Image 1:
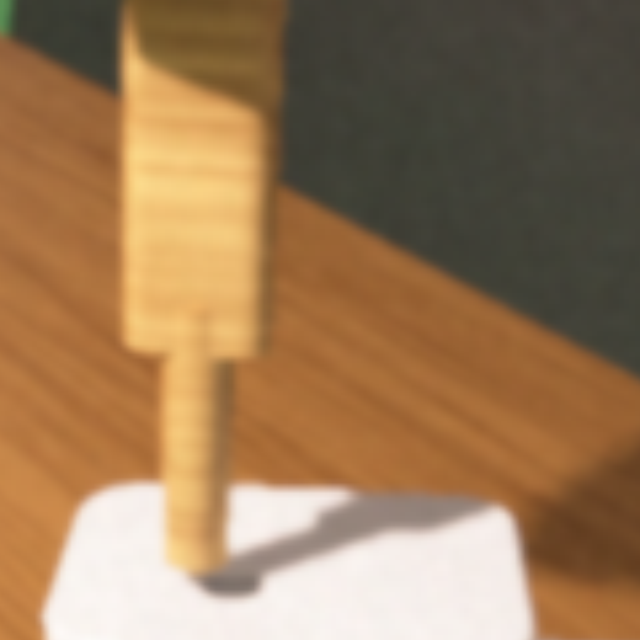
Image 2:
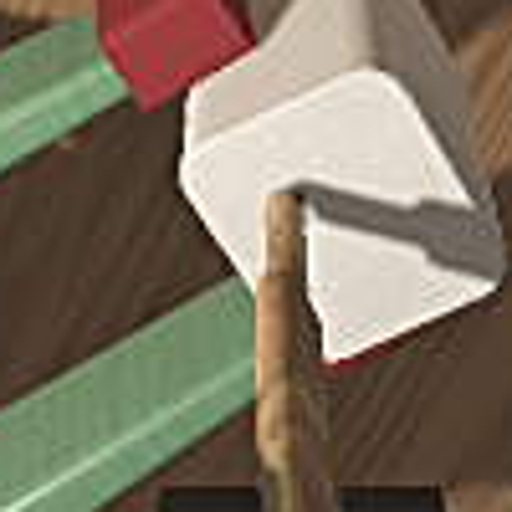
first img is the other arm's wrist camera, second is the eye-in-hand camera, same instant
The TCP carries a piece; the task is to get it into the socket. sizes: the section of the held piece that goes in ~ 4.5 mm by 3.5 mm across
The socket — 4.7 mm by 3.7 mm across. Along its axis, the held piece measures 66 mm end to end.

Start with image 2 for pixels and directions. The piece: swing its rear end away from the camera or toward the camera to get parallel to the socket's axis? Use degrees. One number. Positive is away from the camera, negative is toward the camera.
-1
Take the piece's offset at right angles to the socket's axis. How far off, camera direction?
2 mm too close to the camera.
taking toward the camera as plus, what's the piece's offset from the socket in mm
+2 mm
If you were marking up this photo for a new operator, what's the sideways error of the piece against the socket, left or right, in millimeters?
Left, 1 mm
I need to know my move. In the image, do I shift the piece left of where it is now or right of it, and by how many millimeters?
Right of it, 1 mm
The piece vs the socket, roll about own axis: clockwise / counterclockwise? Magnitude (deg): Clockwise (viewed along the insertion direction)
Can't tell exactly from this view: somewhere between 15° clockwise and 13° counterclockwise. I'd look again from closer, or from another side.
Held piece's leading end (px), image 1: (195, 558)
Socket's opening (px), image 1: (231, 584)
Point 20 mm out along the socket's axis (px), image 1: (234, 290)
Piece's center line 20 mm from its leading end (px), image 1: (200, 260)
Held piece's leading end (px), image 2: (286, 204)
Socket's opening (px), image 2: (297, 210)
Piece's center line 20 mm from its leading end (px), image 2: (291, 349)
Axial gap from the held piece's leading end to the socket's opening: 2 mm
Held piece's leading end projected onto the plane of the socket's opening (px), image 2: (286, 193)
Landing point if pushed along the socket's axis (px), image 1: (195, 583)
